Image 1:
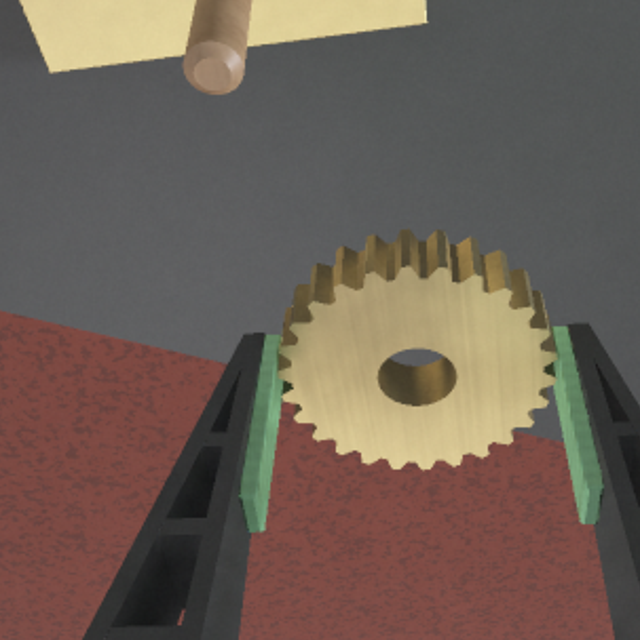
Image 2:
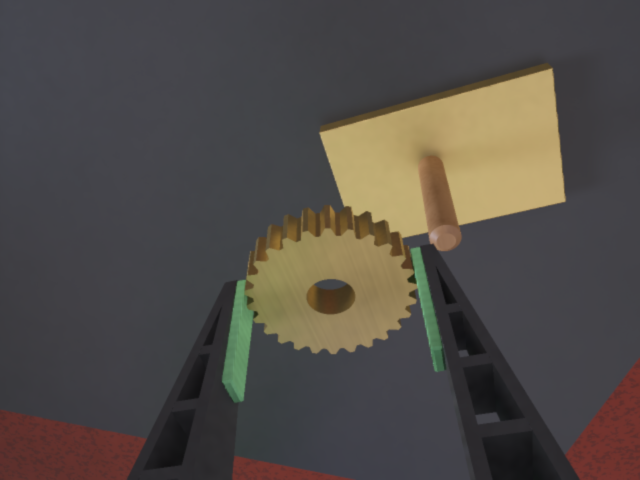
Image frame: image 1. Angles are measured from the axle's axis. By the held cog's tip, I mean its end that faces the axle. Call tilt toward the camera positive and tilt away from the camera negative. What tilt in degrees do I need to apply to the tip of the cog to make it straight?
+5.3°
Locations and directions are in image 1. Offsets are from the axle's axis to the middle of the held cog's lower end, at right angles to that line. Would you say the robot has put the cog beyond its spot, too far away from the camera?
Yes
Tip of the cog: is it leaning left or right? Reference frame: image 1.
Right.
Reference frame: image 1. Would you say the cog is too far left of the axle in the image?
No
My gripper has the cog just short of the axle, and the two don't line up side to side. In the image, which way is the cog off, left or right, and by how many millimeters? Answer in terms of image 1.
Right, 33.6 mm
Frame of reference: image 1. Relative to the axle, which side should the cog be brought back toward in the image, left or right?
Left
